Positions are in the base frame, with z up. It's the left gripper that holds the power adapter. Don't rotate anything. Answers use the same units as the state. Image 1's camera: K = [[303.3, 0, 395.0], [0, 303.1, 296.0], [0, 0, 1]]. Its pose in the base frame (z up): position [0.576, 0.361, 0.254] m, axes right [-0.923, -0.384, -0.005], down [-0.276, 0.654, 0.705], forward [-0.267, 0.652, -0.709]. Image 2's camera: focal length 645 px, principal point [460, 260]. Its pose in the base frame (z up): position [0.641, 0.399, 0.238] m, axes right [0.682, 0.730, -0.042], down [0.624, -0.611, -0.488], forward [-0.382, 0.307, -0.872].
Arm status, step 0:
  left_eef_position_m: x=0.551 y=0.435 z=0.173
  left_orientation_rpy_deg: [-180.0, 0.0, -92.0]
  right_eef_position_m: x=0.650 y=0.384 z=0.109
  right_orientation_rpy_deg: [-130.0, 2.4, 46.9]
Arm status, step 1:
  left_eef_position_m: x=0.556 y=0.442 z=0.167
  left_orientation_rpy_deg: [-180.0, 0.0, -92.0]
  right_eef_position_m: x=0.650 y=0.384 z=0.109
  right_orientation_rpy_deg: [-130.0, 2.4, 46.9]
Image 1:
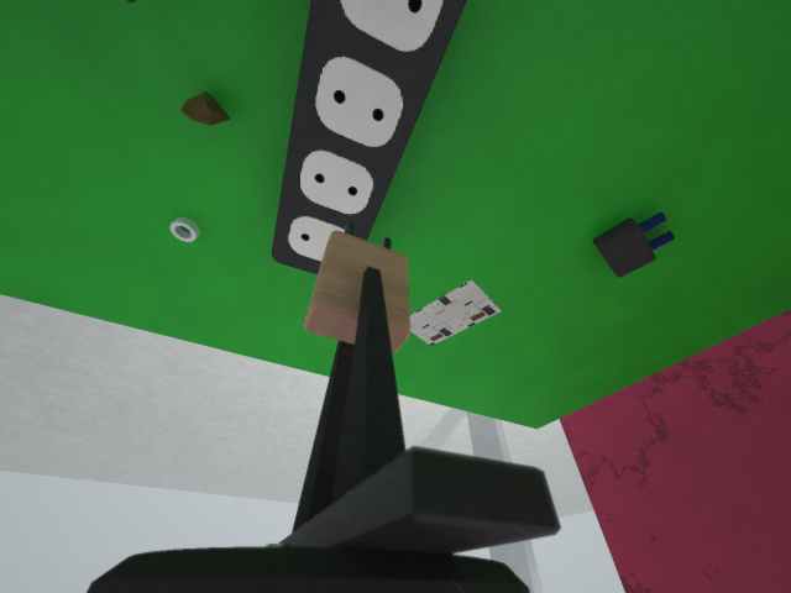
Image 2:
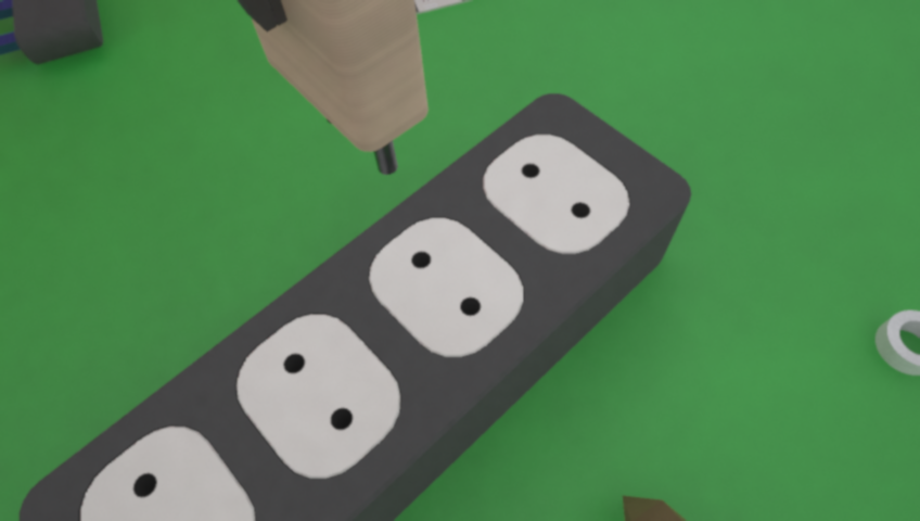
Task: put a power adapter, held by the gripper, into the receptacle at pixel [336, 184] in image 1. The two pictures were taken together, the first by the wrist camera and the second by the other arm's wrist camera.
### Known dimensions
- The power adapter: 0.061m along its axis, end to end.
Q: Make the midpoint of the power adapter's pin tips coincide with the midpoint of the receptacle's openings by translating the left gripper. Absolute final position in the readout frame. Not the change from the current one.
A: x=0.578 y=0.444 z=0.128
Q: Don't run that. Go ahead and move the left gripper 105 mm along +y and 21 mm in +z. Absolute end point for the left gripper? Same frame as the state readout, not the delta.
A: x=0.556 y=0.547 z=0.188
